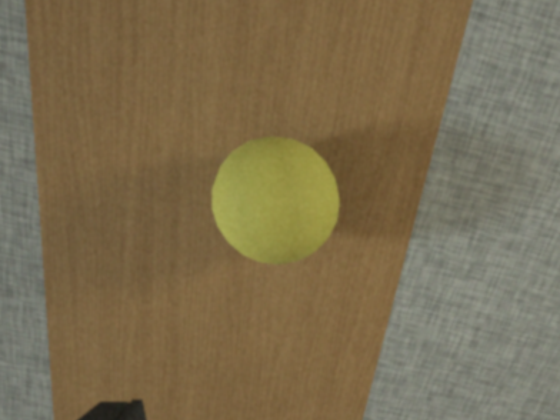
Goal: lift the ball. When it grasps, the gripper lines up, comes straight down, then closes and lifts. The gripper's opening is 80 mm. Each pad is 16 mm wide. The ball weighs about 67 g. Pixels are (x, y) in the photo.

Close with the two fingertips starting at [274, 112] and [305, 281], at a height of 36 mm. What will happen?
It's held firmly, and lifts cleanly.
